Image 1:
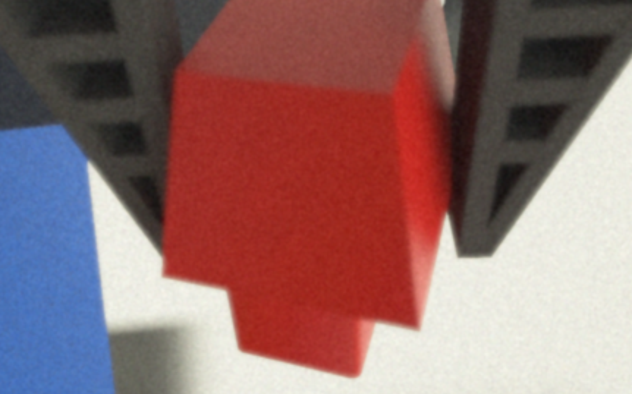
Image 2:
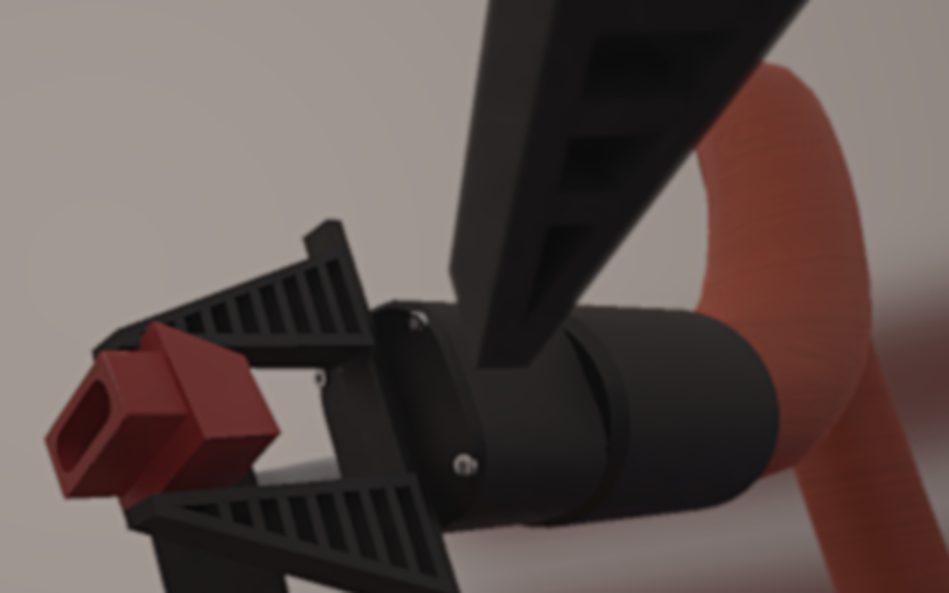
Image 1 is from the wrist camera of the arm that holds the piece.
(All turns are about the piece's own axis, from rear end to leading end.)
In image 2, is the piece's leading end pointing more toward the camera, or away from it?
toward
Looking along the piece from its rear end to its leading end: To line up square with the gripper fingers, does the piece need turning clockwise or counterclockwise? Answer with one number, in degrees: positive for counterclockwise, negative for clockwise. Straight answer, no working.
17
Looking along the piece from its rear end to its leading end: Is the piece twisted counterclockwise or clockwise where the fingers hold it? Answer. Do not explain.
clockwise
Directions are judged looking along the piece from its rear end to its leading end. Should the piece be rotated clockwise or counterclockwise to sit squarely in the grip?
counterclockwise
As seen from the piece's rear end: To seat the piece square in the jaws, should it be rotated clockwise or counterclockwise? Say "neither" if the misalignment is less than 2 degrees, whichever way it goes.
counterclockwise
